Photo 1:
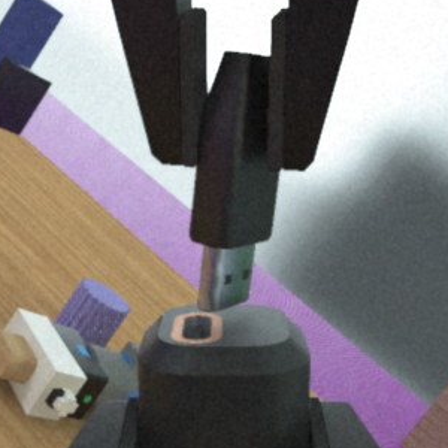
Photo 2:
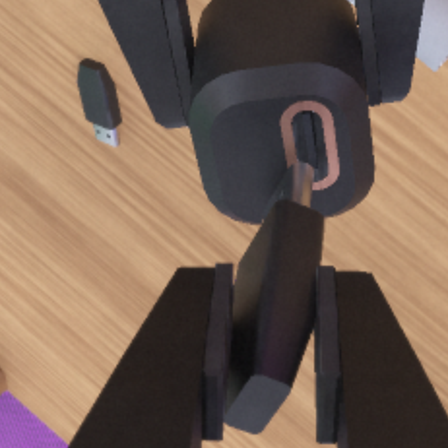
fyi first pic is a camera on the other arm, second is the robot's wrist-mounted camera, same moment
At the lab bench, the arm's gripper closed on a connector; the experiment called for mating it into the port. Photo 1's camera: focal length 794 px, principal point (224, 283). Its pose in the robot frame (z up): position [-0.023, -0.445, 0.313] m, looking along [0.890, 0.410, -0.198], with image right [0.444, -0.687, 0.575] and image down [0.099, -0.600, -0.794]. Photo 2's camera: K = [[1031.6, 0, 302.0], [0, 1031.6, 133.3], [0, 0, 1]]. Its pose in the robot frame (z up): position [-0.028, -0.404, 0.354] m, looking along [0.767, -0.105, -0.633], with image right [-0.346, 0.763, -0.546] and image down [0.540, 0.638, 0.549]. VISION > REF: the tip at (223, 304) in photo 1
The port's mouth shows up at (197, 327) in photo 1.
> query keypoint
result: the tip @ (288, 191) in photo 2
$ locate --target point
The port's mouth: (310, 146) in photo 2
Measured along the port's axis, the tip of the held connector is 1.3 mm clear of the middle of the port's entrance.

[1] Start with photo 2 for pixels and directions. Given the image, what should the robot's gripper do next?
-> Swing the connector's rear end 7° right, pivoting on its tip. Twist it 32° counterclockwise, as seen from its rear end. Move the connector 2.3 mm right and 4.3 mm closer to the camera. Then guide it straight in.
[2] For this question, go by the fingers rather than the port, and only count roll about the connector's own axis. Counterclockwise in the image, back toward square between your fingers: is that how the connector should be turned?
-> Yes
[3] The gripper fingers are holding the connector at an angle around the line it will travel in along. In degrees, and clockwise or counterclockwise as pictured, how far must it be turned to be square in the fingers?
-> 23 degrees, counterclockwise
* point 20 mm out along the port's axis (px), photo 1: (195, 128)
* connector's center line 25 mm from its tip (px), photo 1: (252, 62)
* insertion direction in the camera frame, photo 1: [0.00, 0.97, 0.24]
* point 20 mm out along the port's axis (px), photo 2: (319, 298)
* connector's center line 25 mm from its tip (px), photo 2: (257, 396)
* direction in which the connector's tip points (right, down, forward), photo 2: [0.09, -0.59, 0.80]
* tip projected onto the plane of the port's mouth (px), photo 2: (288, 182)
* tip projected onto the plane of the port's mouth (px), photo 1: (223, 316)
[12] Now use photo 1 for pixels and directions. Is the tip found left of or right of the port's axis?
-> right
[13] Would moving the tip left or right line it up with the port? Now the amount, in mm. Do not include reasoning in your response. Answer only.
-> left, 2.7 mm
